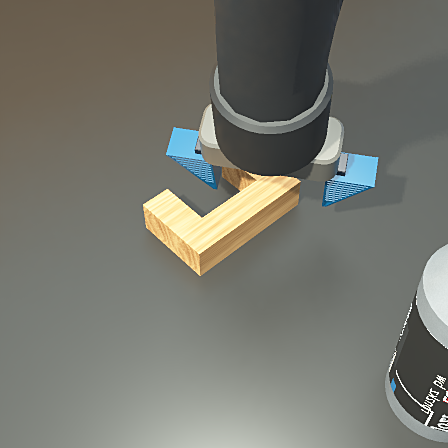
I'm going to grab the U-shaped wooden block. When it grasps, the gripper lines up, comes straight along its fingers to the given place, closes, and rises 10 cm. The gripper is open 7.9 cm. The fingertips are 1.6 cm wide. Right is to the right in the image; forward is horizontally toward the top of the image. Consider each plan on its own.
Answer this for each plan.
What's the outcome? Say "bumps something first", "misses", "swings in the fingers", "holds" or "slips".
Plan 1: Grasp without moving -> misses
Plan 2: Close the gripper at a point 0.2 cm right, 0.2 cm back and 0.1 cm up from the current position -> misses
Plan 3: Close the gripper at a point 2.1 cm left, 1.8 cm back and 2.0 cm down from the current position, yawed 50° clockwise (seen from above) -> holds
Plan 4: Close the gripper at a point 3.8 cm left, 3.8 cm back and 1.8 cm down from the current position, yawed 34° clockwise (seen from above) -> bumps something first
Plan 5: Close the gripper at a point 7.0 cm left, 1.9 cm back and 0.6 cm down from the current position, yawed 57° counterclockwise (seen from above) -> holds
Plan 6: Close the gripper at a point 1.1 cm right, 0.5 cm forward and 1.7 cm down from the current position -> holds
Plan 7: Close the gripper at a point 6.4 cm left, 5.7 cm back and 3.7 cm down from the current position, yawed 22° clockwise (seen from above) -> bumps something first
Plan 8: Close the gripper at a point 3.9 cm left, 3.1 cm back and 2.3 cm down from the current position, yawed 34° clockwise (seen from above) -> bumps something first
